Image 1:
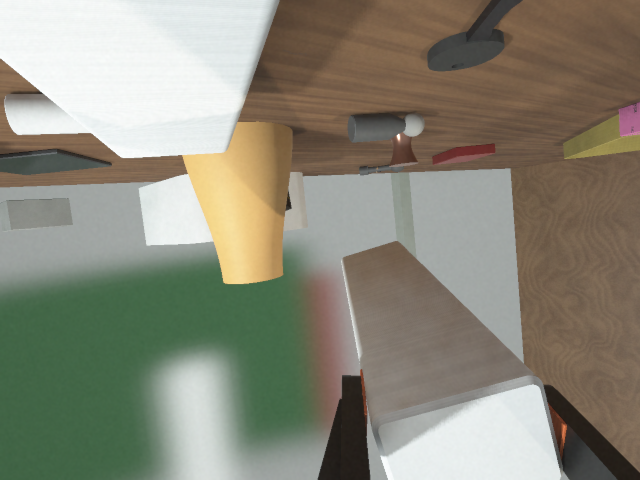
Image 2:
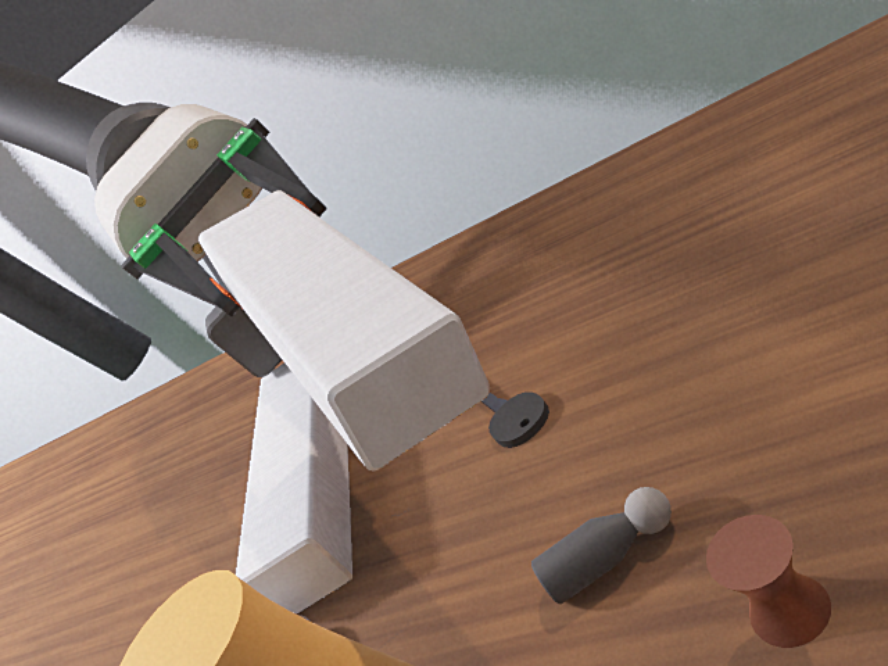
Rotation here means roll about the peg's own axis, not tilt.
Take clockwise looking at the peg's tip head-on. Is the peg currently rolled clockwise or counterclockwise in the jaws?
Clockwise
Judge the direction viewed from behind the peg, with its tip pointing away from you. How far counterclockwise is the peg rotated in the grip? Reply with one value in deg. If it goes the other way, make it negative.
+18.6
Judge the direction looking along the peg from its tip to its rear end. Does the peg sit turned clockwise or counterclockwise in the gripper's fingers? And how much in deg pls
Clockwise, 18.6°
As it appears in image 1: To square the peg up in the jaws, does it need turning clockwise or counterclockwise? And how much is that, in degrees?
Clockwise, 18.6°
